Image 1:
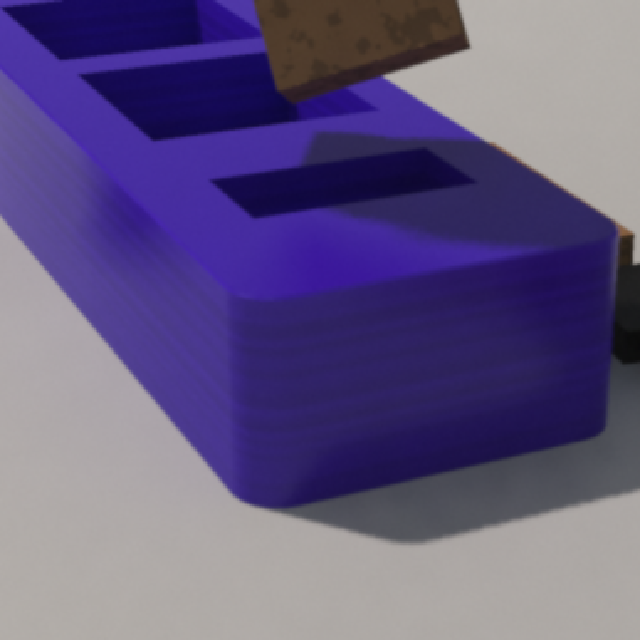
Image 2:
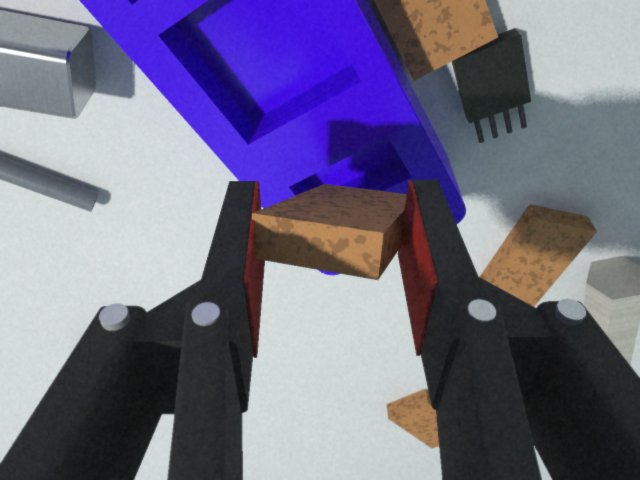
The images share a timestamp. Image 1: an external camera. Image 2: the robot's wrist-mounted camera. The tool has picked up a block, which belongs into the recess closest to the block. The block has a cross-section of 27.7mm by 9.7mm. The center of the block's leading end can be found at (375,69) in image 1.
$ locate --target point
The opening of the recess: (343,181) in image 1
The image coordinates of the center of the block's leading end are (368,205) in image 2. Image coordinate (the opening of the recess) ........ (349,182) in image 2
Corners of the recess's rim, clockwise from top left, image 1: (208,179), (425,147), (478,183), (253,219)
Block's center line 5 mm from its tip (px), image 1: (366,37)
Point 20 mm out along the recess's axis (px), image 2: (354,223)
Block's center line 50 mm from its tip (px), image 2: (316,243)
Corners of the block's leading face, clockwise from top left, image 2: (324,183), (417,195), (413,228), (322,215)
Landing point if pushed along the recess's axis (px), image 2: (363,173)
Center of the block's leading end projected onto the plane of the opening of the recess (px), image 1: (375,175)

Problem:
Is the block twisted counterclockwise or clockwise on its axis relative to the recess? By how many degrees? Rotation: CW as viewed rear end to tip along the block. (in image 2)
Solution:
Clockwise, 32°

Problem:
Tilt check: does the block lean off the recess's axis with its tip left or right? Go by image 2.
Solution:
Right

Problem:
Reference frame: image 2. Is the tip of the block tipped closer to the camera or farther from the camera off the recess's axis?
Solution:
Farther

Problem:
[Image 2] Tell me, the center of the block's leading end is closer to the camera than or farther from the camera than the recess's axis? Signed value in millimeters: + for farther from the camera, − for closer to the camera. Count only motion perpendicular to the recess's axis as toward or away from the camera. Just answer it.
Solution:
-3

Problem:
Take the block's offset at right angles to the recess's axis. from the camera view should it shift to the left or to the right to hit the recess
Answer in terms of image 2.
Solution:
to the left

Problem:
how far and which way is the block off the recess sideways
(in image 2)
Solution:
5 mm right

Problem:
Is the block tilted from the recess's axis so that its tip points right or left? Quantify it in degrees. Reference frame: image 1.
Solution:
Right, 15°
